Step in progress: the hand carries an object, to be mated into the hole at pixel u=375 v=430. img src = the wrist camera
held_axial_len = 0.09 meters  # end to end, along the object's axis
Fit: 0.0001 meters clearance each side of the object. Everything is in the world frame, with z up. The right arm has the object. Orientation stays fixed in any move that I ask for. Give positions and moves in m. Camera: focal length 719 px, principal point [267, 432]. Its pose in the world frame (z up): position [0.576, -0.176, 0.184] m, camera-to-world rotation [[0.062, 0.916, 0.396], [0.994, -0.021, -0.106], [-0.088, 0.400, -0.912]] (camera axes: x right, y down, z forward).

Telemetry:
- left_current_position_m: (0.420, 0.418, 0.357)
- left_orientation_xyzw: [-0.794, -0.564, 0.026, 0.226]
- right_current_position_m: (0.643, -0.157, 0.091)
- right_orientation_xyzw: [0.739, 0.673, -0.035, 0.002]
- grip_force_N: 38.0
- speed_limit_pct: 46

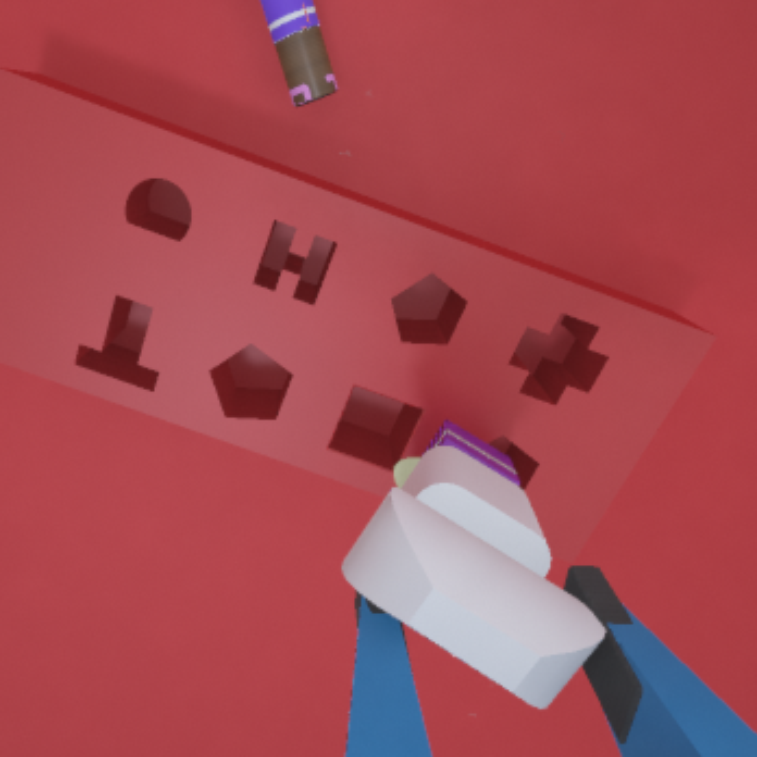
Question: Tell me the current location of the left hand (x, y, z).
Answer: (0.420, 0.418, 0.357)
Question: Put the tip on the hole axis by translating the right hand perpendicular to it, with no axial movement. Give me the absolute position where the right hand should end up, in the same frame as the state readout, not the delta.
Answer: (0.634, -0.176, 0.091)
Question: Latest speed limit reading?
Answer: 46%
